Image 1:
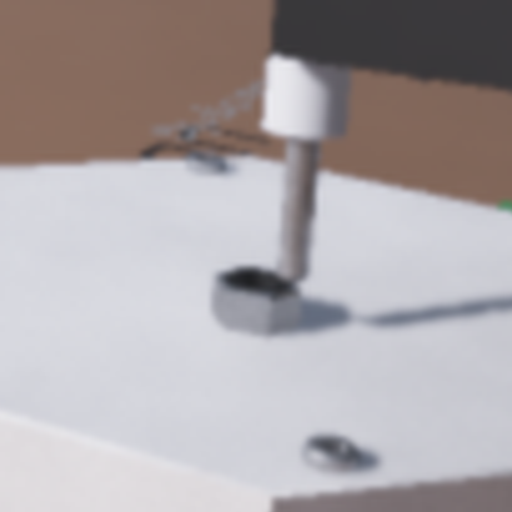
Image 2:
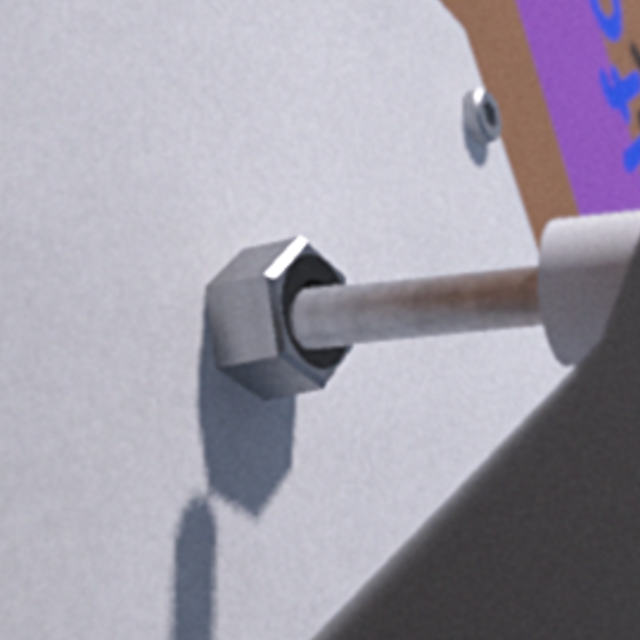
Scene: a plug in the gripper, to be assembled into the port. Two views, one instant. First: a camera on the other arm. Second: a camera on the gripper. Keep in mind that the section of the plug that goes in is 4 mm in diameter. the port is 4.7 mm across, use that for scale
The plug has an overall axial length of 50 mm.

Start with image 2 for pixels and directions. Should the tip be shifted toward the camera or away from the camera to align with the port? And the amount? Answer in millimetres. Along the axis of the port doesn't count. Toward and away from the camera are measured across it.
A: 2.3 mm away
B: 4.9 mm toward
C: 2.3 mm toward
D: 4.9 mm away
D
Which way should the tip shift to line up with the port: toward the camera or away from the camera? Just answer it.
Away
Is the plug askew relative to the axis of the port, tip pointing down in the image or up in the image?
Up
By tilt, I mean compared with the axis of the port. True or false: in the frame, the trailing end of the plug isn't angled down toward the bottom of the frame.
False
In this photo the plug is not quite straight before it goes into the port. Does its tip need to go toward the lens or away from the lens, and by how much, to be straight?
Away from the lens, 4°
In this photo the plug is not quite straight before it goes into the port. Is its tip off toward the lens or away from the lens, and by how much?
Toward the lens, 4°
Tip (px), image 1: (292, 279)
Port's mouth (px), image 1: (257, 280)
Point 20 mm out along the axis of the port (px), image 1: (269, 121)
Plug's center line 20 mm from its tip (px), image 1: (306, 113)
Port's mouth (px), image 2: (317, 311)
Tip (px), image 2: (300, 319)
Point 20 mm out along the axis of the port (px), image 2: (582, 256)
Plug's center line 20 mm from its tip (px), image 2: (591, 289)
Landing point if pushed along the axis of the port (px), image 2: (277, 324)
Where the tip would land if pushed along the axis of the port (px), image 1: (291, 292)
